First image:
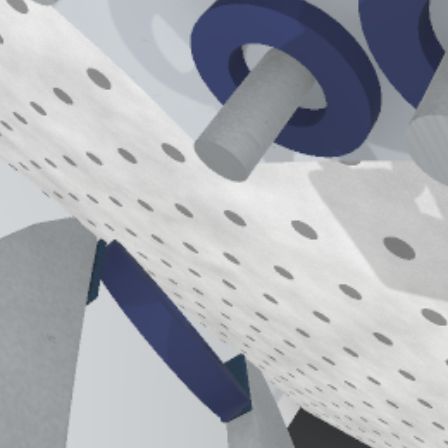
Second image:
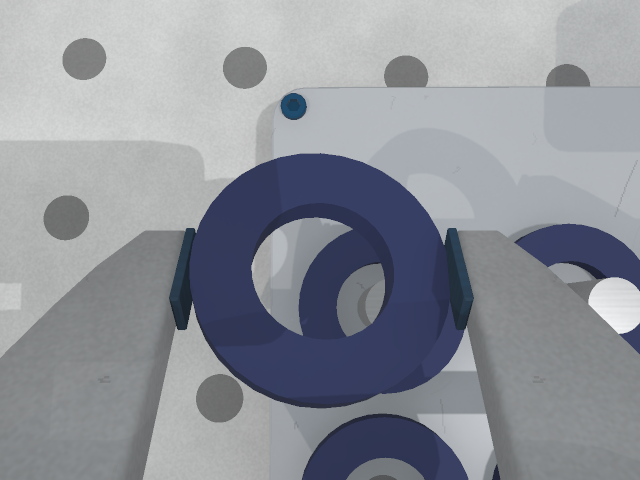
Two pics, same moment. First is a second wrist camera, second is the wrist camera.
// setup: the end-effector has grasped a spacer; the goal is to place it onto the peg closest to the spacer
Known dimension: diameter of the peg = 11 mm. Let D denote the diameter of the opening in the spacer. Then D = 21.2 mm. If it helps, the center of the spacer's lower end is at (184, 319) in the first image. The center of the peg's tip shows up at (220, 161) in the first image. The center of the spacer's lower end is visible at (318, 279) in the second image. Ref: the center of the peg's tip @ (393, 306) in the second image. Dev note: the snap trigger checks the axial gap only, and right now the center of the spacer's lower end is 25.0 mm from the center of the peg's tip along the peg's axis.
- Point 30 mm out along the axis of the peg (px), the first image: (117, 302)
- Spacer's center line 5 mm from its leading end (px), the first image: (163, 337)
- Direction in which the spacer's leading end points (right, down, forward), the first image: [0.76, -0.64, -0.05]
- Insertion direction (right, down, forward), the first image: [0.57, -0.82, 0.10]
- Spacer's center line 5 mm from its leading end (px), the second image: (323, 269)
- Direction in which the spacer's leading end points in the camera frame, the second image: [-0.15, 0.38, 0.92]
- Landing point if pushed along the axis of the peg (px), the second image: (318, 287)
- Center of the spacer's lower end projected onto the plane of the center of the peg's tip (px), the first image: (256, 213)
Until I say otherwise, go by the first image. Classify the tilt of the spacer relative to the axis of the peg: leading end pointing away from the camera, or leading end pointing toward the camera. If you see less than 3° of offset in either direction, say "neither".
Toward
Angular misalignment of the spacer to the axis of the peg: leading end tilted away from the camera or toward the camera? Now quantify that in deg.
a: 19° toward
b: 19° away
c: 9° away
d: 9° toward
d
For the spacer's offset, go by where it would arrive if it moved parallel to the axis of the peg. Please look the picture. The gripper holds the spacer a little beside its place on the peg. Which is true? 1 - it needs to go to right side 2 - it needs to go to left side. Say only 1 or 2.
2
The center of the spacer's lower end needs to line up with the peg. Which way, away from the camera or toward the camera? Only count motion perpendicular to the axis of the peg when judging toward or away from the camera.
Toward
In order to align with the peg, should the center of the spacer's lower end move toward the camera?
Yes
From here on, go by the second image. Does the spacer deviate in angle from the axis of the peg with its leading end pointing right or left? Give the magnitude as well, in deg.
Left, 9°
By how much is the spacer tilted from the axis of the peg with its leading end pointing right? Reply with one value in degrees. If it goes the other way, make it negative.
-9
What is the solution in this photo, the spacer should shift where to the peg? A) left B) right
B
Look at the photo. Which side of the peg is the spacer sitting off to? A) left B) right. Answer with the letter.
A
